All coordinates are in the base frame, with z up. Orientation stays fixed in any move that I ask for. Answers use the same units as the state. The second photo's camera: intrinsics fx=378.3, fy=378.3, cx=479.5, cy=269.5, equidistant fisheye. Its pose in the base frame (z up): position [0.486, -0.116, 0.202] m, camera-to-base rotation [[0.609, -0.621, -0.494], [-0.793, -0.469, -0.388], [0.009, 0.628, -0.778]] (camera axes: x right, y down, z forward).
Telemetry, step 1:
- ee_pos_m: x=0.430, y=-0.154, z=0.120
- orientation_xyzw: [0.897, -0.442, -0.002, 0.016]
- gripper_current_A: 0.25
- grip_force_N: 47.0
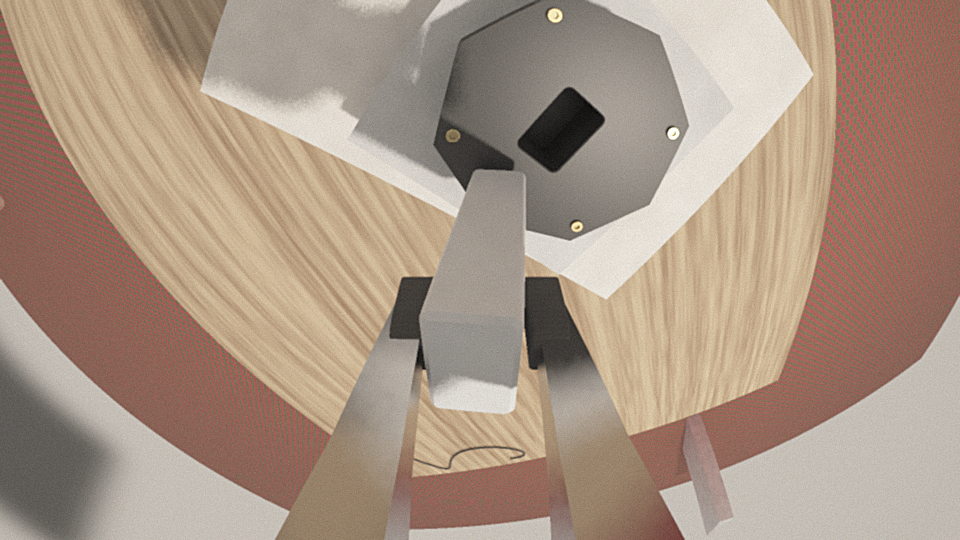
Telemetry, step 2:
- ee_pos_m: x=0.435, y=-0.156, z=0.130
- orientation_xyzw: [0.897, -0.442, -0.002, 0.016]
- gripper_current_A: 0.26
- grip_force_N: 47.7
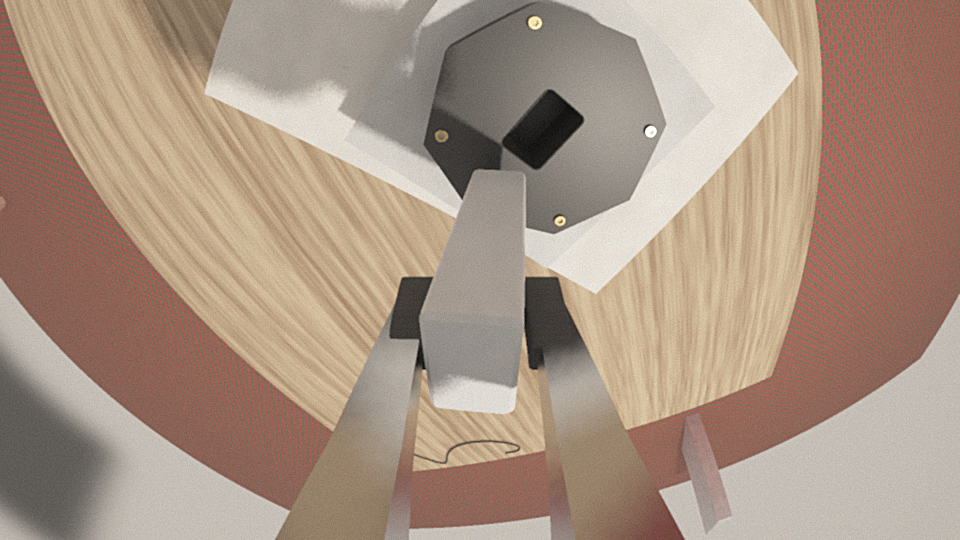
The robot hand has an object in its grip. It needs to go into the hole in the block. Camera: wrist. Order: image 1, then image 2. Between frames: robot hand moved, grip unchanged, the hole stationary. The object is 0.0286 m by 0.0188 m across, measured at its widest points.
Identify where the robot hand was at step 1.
x=0.430, y=-0.154, z=0.120

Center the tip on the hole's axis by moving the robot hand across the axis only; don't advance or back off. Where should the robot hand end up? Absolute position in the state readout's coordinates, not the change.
x=0.465, y=-0.155, z=0.130

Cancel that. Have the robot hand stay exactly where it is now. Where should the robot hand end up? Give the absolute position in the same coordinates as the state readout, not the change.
x=0.435, y=-0.156, z=0.130
